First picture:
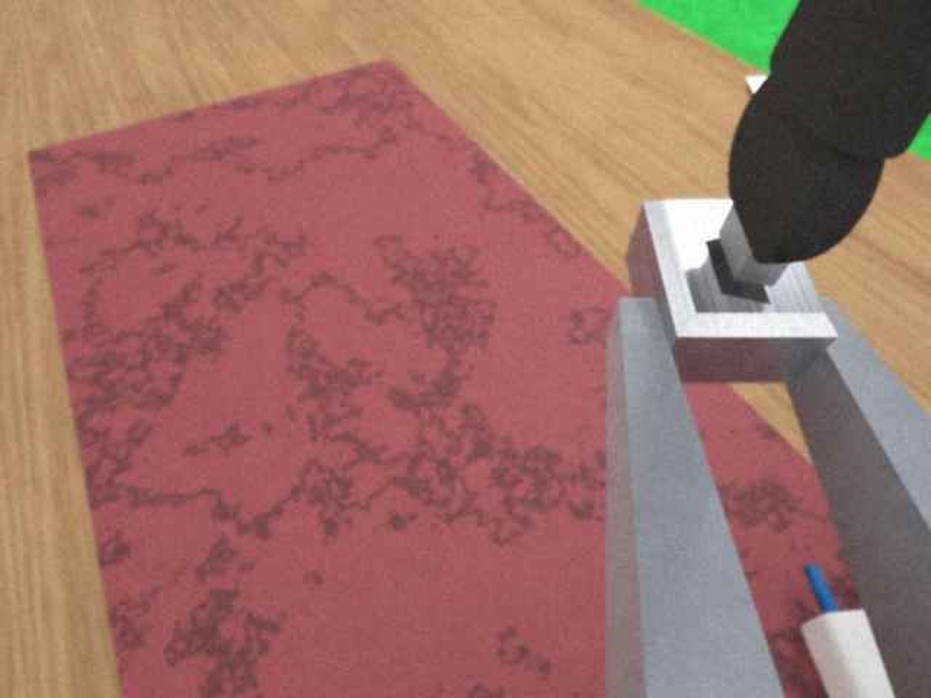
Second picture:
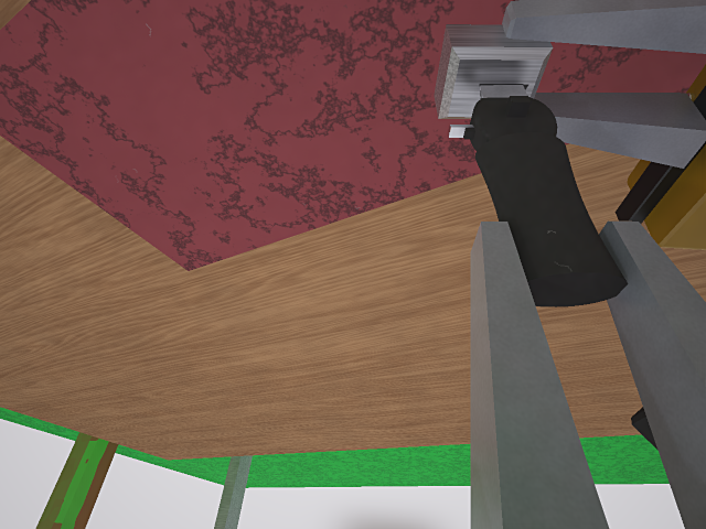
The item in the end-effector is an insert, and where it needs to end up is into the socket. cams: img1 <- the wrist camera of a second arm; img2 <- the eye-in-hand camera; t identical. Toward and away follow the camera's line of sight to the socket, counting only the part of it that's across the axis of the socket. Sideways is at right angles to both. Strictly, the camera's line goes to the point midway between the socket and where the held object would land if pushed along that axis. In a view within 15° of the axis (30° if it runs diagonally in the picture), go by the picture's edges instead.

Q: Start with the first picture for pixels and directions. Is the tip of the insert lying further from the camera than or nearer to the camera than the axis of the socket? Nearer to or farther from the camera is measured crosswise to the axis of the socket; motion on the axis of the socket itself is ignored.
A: Further

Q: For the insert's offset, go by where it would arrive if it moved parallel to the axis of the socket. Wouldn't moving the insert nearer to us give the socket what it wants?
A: Yes

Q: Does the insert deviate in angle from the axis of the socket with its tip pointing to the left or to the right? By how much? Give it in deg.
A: 1 degree right

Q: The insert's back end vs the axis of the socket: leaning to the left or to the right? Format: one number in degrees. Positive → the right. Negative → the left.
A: -1

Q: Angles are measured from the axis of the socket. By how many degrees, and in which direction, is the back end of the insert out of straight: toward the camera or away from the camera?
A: 2°, toward the camera

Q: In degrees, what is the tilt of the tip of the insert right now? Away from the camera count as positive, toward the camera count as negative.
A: +2°

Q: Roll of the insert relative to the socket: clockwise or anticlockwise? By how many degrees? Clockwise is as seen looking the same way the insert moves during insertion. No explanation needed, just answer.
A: 1 degree anticlockwise
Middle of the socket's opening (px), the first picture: (734, 266)
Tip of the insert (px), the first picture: (742, 256)
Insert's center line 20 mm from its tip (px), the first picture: (805, 146)
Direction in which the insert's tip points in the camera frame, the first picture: [0.02, 0.54, 0.84]
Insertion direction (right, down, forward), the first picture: [0.00, 0.55, 0.83]
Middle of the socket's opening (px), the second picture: (501, 94)
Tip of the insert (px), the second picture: (498, 92)
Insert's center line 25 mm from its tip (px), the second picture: (518, 147)
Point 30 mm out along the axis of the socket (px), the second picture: (523, 158)
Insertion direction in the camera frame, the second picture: [0.01, -0.80, 0.60]
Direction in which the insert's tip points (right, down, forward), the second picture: [-0.01, -0.82, 0.58]
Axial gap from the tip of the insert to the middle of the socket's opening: 0.9 mm
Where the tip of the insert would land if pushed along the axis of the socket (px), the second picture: (498, 90)
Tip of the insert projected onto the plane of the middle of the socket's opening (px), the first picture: (739, 260)

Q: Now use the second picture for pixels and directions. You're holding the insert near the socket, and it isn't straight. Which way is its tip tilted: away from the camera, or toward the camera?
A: toward

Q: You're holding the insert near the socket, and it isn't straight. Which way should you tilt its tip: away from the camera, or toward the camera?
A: away
